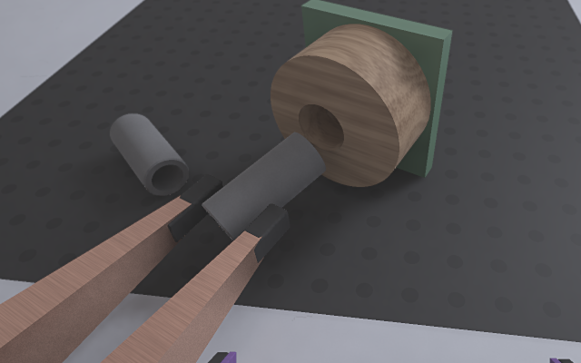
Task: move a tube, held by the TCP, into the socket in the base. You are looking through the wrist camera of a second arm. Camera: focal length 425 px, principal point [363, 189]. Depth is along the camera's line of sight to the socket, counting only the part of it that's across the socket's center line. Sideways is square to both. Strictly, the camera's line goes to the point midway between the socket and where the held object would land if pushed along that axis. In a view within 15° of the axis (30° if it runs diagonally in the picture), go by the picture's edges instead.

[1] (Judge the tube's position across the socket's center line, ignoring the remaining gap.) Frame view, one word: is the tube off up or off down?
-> down
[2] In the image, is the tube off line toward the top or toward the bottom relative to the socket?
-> Toward the bottom
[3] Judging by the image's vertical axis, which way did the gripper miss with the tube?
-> Down
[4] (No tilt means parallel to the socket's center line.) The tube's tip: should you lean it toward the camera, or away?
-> away
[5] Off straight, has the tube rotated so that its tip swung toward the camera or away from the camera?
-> Toward the camera
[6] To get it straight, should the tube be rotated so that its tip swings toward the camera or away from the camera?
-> Away from the camera
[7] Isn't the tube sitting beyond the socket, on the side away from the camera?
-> Yes
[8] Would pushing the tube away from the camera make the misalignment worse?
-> Yes
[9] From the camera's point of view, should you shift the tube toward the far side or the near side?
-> The near side
